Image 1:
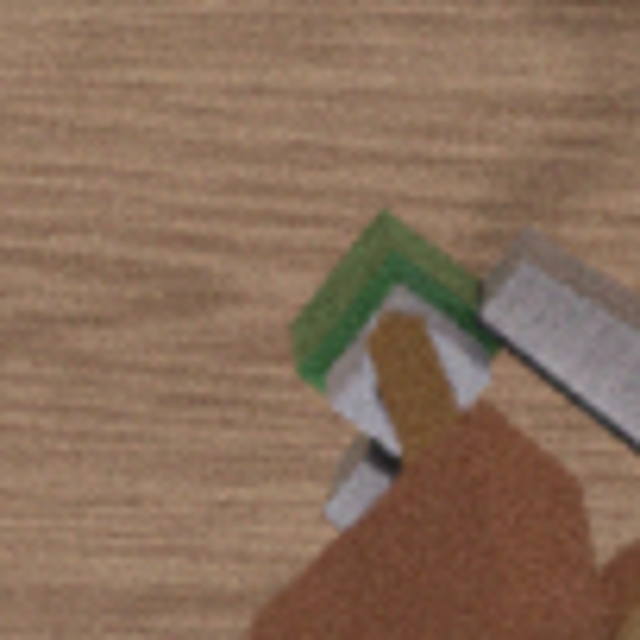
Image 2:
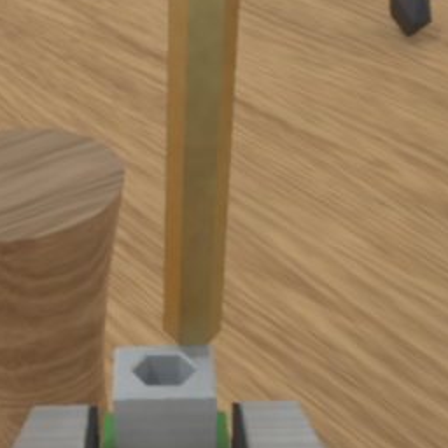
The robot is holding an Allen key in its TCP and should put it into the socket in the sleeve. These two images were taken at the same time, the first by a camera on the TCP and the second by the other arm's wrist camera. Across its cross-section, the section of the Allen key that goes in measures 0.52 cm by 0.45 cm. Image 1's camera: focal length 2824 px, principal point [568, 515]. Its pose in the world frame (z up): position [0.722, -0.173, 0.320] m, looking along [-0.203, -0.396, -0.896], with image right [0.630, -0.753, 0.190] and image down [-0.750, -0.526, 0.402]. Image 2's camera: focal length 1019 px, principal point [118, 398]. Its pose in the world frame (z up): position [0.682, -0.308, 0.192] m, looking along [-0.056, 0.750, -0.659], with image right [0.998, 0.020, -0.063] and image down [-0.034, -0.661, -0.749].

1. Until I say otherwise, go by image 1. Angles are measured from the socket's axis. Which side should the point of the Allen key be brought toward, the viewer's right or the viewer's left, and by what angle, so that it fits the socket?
The viewer's right, 2°

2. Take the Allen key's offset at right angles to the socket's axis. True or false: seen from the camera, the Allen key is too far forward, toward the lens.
True

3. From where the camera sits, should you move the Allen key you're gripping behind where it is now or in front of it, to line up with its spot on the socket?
Behind

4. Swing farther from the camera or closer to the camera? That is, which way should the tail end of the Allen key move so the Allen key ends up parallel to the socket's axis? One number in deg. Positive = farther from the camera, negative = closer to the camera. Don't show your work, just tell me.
1

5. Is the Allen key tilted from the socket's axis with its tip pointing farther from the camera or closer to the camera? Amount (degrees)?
1° farther
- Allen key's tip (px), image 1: [399, 342]
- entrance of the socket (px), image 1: [411, 391]
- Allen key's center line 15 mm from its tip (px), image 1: [421, 403]
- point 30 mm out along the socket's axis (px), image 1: [446, 536]
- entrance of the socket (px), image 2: [163, 368]
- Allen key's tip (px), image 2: [191, 333]
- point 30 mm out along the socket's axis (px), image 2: [156, 15]
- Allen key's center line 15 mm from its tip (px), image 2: [197, 176]
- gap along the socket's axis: 1 mm
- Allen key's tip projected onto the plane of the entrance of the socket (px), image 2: [191, 347]
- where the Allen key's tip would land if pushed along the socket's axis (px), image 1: [398, 336]
